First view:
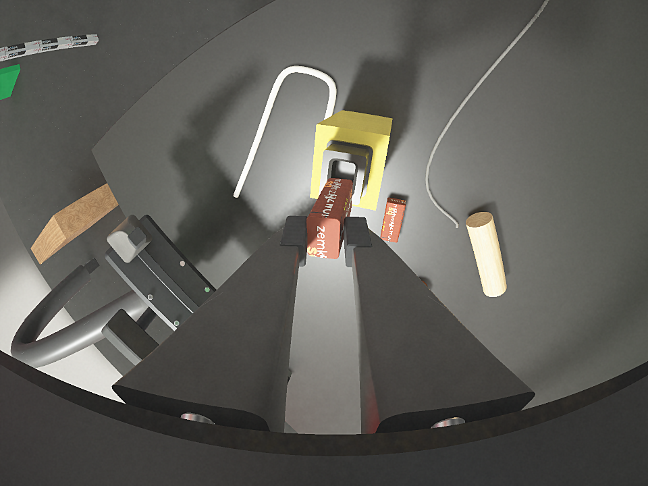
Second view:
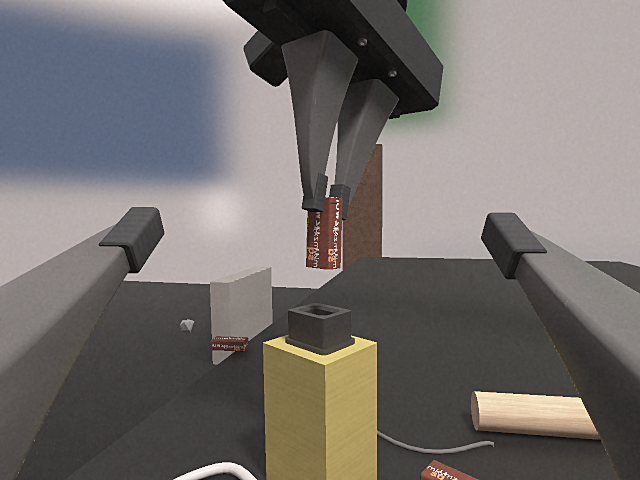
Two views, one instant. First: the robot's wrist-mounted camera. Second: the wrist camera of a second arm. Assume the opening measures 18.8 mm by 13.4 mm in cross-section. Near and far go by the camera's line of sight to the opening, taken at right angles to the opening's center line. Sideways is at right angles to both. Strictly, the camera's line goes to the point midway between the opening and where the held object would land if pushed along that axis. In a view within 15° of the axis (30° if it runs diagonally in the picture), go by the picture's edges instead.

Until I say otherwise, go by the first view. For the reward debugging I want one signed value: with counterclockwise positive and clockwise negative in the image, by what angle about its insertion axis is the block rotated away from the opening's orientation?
5°

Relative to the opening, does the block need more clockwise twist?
Yes.

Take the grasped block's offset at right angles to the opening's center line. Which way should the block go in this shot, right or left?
It should go left.

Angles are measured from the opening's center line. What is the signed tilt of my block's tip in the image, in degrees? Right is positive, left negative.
-3°

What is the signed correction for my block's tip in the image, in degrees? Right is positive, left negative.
3°

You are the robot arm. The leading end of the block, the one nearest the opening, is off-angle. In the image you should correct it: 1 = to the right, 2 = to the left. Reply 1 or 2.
1
